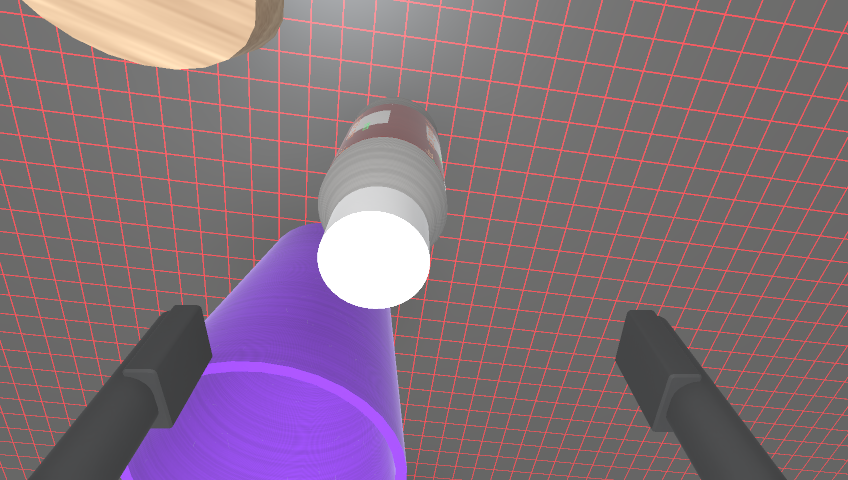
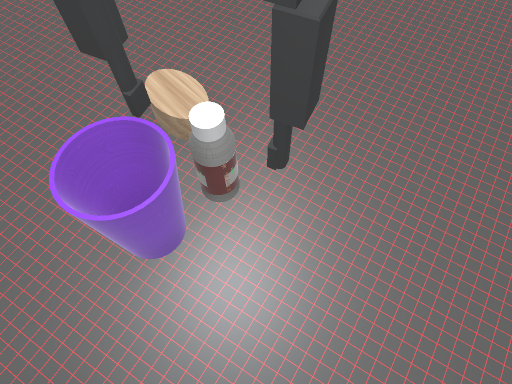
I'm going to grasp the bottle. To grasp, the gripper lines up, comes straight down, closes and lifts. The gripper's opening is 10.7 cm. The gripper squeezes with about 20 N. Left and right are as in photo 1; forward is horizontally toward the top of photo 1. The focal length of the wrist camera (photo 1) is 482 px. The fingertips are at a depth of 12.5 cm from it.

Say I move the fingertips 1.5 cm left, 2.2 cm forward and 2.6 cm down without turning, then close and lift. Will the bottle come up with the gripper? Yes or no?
Yes
